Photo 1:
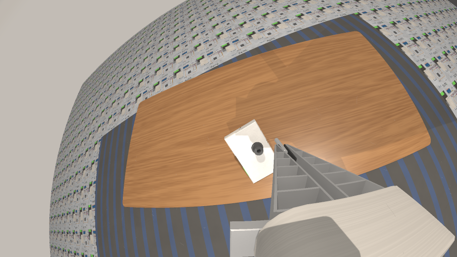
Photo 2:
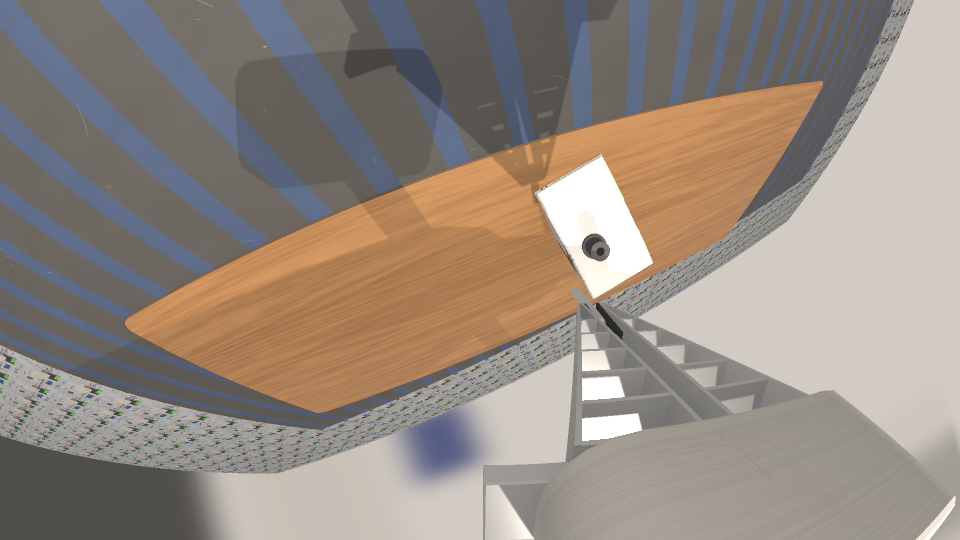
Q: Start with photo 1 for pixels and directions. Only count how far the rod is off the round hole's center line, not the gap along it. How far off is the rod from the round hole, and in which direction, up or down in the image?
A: 20.3 mm up
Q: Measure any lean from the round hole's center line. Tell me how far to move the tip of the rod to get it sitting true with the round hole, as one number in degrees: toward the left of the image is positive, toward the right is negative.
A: 3°
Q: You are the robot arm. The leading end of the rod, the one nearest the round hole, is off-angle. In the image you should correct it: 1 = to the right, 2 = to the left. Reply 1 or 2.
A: 2
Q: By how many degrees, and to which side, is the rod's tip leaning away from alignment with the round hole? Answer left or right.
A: 3 degrees, right
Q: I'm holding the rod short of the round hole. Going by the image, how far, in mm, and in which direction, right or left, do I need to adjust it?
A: 18.9 mm, left
